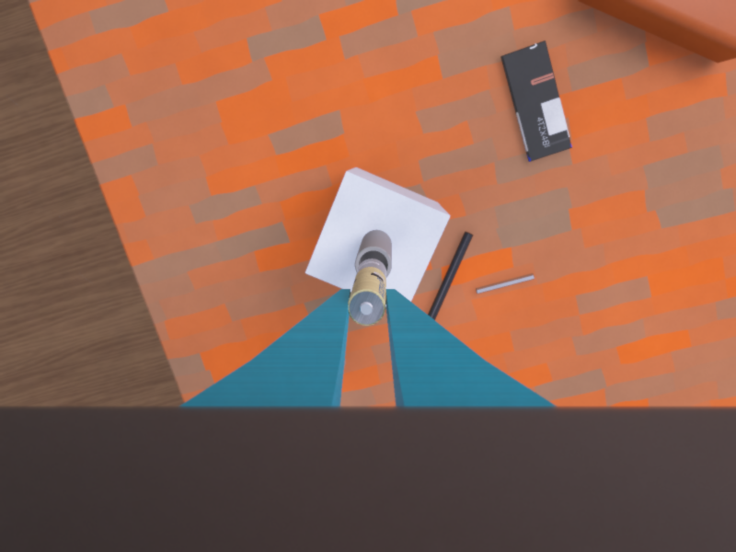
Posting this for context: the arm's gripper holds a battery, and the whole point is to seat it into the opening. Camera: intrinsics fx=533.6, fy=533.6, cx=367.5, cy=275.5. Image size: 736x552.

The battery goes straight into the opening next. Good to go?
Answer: Yes. It's lined up and straight, so push it straight in.

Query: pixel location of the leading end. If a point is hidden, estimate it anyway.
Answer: (371, 272)

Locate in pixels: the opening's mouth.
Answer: (373, 265)

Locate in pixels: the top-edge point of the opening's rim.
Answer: (373, 250)

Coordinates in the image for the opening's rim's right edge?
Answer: (388, 265)

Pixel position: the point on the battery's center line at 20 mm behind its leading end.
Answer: (369, 286)

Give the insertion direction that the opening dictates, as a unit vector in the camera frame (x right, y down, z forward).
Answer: [0.04, -0.22, 0.97]

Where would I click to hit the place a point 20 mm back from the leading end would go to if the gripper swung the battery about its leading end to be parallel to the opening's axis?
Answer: (369, 286)

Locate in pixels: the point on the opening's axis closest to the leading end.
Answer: (372, 272)

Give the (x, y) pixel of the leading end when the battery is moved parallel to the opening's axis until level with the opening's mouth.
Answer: (373, 265)
